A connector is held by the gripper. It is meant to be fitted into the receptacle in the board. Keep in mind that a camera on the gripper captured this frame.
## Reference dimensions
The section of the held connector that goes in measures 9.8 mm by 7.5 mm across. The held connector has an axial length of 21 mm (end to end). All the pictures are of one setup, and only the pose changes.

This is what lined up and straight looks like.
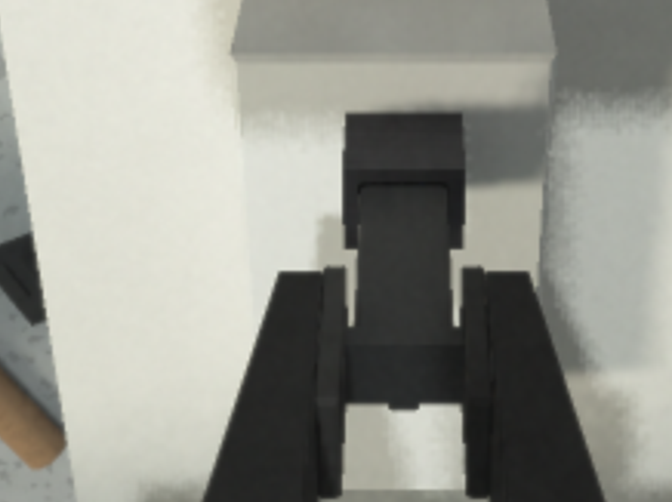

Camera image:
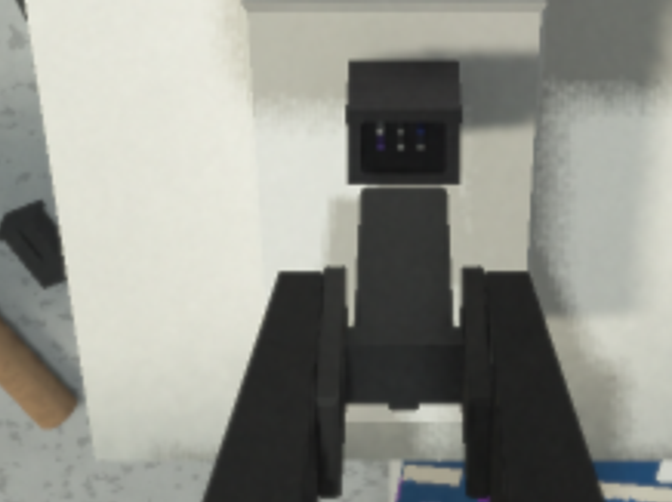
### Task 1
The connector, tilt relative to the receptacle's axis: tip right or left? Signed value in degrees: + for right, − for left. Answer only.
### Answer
0
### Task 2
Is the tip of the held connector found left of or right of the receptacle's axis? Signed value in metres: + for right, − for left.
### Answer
0.0000
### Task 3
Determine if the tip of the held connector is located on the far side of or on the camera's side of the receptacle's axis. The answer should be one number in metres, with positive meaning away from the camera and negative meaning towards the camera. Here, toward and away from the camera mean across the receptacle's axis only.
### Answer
-0.0001
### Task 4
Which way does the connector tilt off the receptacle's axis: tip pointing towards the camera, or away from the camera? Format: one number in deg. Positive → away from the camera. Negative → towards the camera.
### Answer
0
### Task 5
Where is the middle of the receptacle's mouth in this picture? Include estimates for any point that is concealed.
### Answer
[403, 148]
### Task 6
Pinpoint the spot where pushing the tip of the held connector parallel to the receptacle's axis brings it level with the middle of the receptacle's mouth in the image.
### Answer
[403, 147]

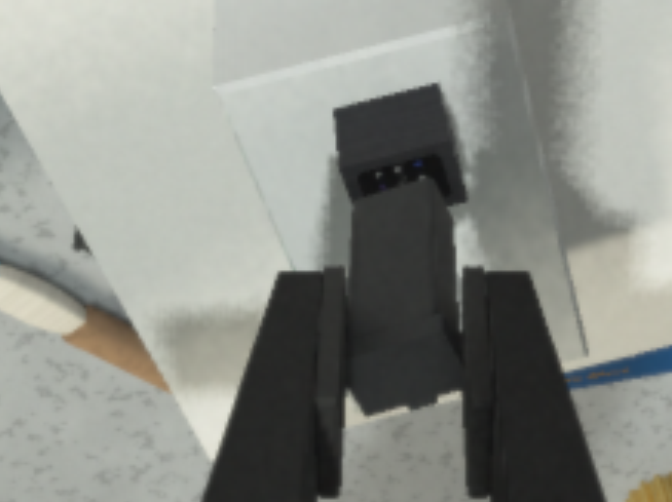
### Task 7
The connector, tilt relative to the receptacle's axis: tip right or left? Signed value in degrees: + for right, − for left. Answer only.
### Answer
6
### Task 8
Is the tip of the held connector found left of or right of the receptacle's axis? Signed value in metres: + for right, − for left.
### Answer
-0.0006
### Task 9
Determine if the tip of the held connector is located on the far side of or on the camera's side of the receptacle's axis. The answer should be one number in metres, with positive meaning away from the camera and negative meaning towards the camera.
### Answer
-0.0066
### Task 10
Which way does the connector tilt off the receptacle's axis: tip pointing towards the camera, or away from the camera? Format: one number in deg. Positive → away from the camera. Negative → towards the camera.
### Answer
8
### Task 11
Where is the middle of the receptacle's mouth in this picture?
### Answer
[404, 185]
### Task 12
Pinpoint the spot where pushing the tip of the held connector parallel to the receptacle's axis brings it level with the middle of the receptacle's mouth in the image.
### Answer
[394, 149]

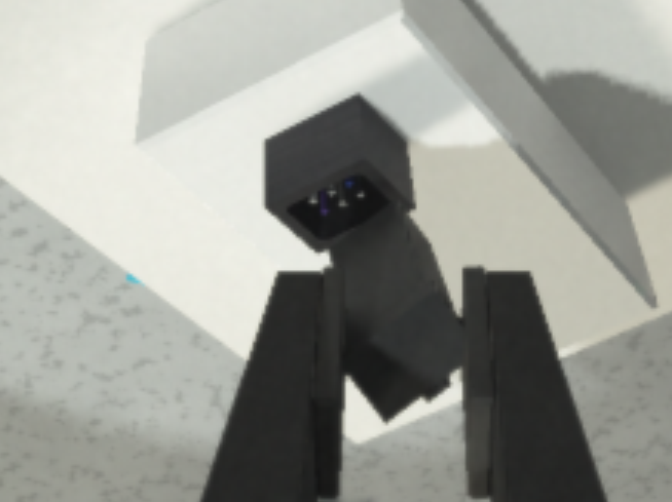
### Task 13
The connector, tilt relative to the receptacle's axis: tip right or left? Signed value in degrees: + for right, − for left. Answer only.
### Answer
-4
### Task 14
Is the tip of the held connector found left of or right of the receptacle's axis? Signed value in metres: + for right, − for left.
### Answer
0.0041
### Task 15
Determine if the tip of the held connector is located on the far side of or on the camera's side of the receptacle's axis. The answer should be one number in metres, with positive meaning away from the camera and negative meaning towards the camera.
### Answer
0.0007
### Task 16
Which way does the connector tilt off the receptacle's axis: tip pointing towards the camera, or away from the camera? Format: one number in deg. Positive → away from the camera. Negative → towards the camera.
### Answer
28
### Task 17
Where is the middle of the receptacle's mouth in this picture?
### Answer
[340, 208]
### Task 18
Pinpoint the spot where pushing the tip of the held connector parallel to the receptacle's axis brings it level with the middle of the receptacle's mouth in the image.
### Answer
[376, 207]

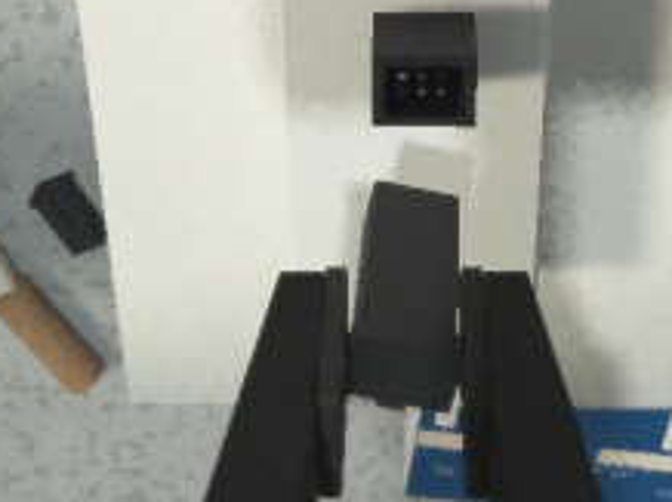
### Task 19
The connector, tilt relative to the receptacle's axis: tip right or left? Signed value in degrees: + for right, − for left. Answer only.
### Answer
2
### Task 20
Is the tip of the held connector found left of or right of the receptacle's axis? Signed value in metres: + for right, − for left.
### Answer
-0.0016
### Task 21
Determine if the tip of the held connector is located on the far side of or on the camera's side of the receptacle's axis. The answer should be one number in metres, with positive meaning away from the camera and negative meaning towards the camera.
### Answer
-0.0016
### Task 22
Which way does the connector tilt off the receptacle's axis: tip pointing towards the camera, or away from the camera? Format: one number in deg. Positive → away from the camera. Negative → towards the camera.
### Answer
0
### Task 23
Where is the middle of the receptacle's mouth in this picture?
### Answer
[424, 91]
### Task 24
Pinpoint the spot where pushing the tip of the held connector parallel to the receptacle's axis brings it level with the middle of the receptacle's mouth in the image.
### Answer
[411, 81]

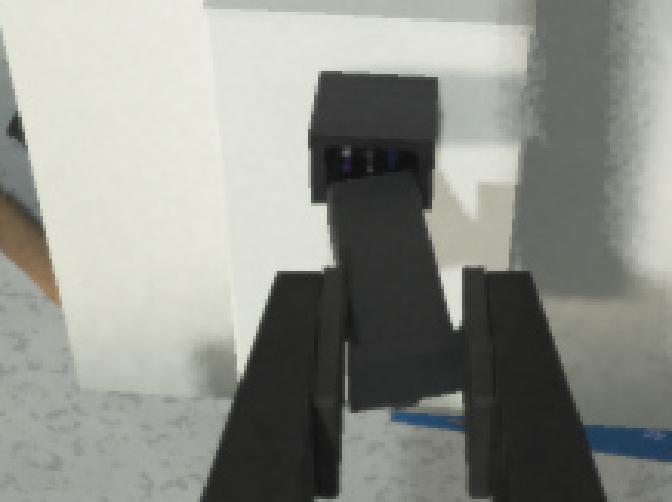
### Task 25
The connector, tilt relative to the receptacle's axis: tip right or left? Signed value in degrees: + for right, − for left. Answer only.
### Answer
-15
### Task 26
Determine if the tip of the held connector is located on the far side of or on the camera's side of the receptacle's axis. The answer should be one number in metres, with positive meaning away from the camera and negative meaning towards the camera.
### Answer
0.0020
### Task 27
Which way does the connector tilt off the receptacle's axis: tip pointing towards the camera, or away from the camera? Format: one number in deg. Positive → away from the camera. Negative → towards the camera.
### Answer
-1
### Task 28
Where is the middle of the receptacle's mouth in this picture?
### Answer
[371, 173]
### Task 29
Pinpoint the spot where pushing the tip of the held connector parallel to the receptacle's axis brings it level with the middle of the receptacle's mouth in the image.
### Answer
[371, 185]

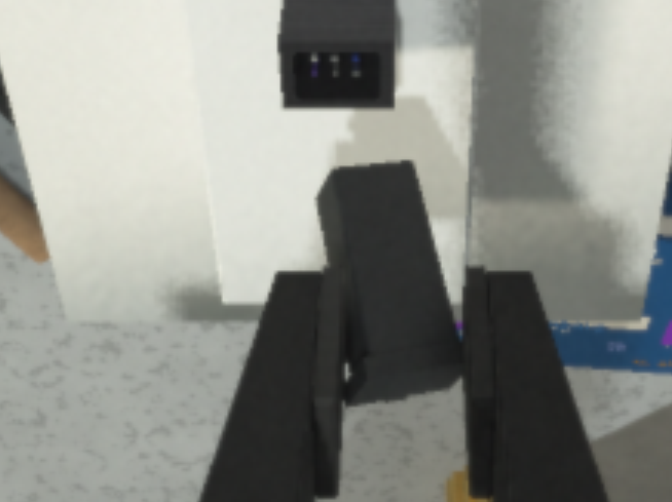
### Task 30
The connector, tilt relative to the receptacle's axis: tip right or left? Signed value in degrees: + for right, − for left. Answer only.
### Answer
-15
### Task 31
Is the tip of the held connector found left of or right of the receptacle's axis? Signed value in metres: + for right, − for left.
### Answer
0.0036
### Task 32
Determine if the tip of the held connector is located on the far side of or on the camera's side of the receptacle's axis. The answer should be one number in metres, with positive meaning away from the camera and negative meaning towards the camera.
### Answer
0.0000
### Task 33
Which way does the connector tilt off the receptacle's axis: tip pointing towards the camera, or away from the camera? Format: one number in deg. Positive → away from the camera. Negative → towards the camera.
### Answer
-15
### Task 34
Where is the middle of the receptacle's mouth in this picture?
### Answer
[337, 76]
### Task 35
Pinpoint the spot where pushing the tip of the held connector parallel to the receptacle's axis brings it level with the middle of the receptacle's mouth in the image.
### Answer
[367, 77]

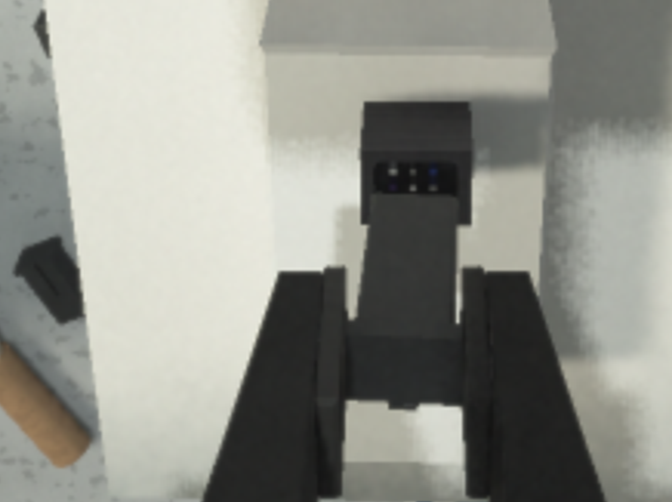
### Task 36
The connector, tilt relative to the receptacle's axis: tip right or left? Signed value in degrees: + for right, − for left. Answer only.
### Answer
3
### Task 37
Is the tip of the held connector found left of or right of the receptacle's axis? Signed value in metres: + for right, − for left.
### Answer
-0.0001
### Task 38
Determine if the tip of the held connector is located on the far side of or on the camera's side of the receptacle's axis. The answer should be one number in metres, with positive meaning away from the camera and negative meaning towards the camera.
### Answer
-0.0054
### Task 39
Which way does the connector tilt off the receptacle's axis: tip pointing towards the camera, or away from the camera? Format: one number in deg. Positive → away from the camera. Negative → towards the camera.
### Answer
4
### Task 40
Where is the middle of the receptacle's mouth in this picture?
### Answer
[416, 188]
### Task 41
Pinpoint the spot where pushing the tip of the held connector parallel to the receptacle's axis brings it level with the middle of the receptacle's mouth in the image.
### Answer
[415, 153]
